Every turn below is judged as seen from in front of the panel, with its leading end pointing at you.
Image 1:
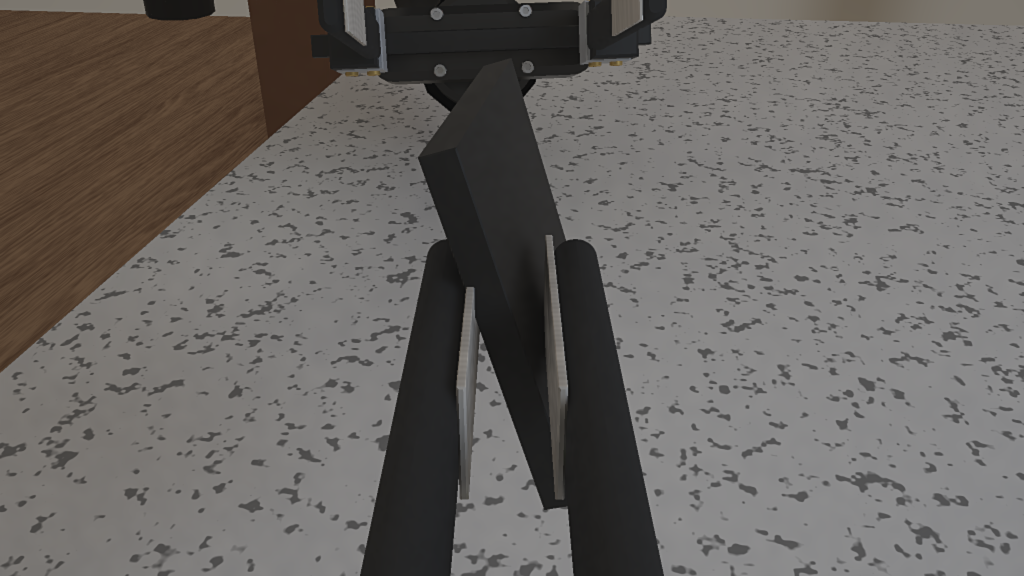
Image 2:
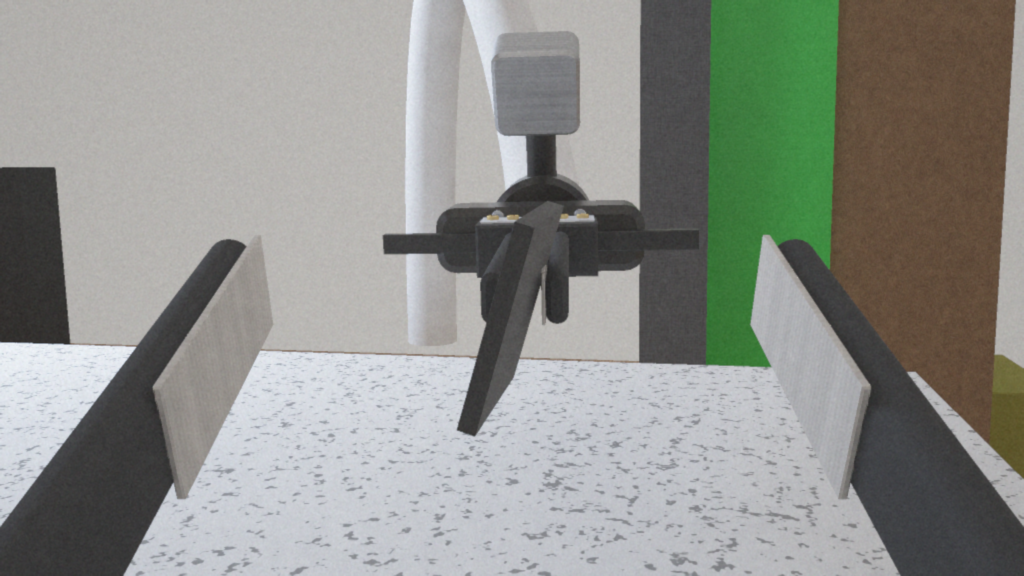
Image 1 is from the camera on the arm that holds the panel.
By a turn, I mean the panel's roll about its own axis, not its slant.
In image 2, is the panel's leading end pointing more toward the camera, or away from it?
Toward
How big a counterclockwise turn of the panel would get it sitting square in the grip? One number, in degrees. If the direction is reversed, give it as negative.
17
